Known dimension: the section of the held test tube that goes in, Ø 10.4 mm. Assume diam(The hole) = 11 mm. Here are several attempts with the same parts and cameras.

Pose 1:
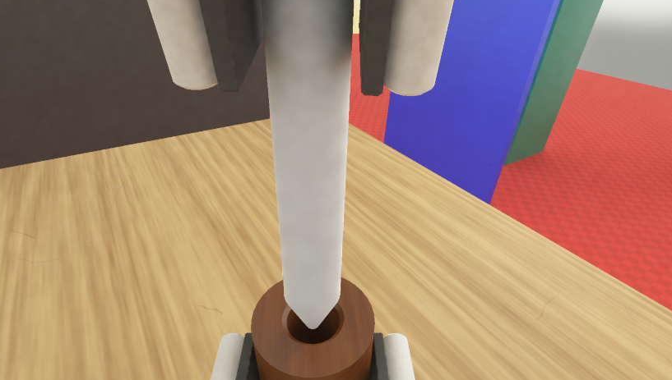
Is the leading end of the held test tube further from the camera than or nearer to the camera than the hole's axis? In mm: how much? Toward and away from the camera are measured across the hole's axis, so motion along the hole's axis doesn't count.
1.5 mm nearer

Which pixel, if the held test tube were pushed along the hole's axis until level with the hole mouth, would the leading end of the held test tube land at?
[312, 323]

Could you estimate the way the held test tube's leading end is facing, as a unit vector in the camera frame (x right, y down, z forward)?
[-0.01, 0.84, 0.55]

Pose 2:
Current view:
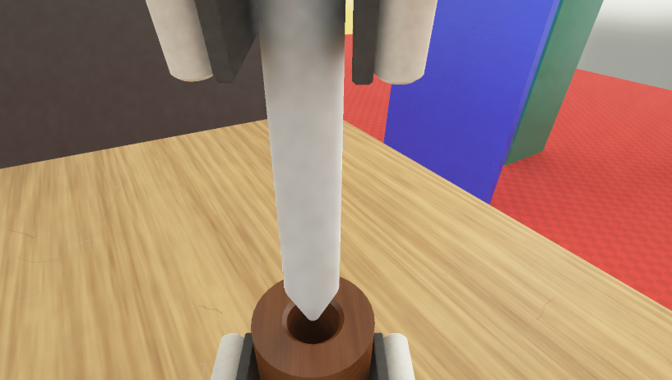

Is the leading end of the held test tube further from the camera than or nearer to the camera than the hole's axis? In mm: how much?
0.0 mm

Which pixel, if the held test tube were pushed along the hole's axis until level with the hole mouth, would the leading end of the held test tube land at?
[313, 317]

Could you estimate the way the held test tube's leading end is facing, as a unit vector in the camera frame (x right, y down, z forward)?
[0.00, 0.84, 0.55]

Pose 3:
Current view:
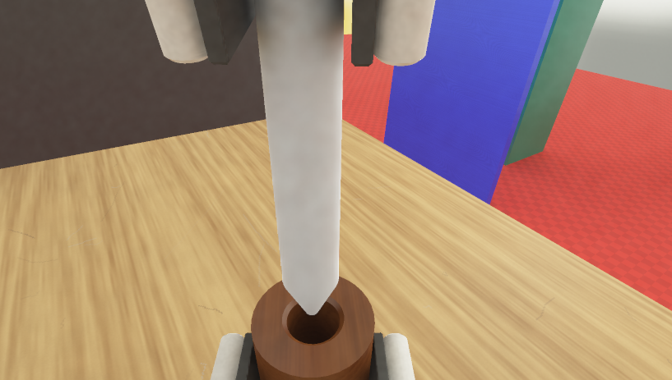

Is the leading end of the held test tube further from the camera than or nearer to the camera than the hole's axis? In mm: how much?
0.2 mm nearer

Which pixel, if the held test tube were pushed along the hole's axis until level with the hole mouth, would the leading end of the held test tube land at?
[312, 318]

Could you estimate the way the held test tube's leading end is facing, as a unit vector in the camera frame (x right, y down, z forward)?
[0.00, 0.84, 0.55]

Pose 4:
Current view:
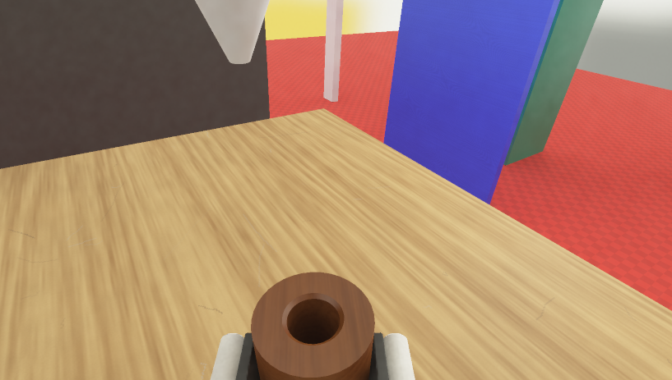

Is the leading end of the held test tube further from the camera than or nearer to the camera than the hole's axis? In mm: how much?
1.4 mm further

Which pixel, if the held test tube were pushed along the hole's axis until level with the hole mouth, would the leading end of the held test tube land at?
[273, 316]

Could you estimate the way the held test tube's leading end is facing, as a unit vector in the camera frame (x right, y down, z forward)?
[-0.03, 0.81, 0.58]

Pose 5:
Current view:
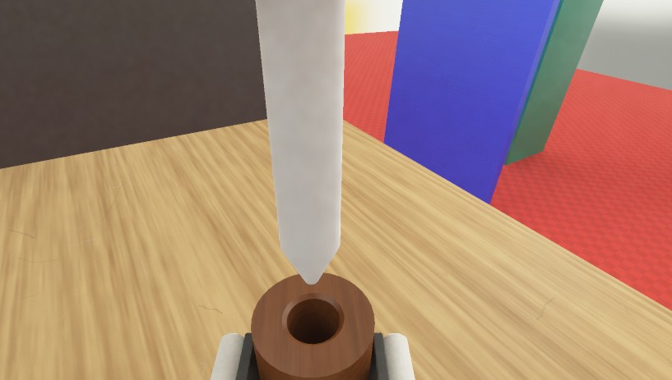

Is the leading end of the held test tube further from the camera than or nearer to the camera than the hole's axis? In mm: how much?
0.0 mm

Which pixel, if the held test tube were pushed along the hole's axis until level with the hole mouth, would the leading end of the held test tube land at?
[313, 317]

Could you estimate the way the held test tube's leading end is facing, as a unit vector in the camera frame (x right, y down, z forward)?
[0.00, 0.84, 0.55]
